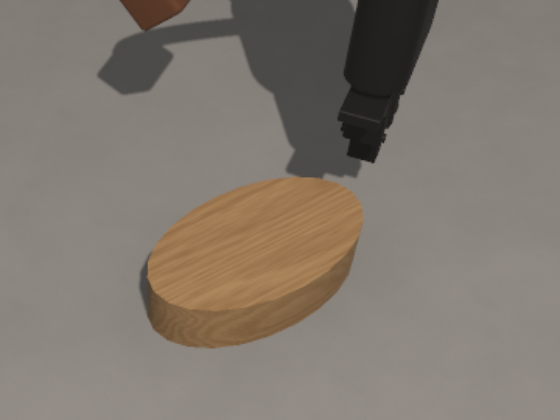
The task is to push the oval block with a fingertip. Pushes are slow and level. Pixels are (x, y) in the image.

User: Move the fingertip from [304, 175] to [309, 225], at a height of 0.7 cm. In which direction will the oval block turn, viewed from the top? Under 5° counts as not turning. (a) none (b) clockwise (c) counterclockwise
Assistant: b
